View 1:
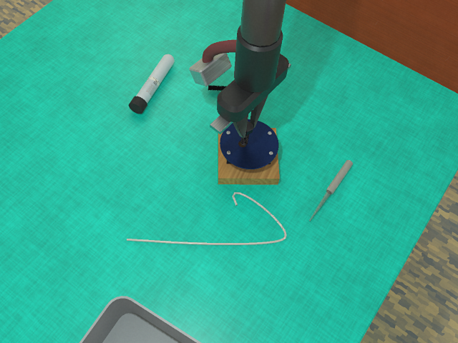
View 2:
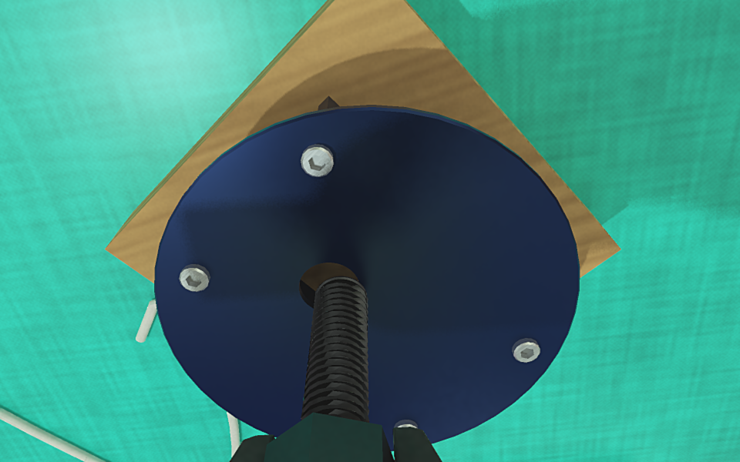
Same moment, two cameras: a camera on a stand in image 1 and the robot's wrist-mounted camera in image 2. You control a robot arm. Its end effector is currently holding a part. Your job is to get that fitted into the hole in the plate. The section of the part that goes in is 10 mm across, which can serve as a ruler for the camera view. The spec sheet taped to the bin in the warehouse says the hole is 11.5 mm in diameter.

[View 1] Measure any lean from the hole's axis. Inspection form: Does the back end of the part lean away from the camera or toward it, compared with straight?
The back end leans 2° toward the camera.
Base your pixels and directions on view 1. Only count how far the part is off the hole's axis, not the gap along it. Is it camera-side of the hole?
No.
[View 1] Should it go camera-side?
Yes.
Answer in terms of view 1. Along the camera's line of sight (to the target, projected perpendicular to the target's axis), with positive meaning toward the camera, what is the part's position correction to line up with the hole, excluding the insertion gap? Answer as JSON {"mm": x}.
{"mm": 1.3}
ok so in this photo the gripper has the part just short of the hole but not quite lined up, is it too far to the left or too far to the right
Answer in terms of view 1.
too far to the right
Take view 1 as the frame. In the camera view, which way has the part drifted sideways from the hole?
To the right
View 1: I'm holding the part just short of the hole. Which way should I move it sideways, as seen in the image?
Left.
